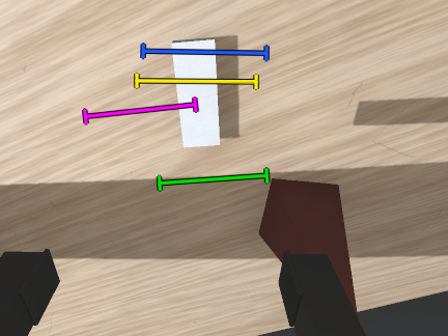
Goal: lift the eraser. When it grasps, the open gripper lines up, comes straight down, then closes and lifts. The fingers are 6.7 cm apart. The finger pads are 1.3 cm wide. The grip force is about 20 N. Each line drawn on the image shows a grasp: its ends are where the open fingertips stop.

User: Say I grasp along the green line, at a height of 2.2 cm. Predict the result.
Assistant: The fingers miss it, and close on air.
